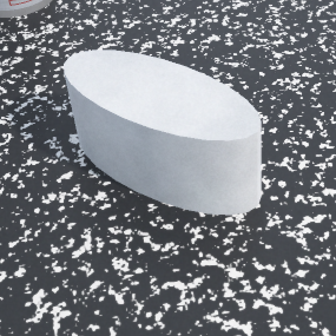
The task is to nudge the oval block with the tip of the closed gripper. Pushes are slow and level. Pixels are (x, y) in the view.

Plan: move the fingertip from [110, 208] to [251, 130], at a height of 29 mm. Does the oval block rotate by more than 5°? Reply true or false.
true
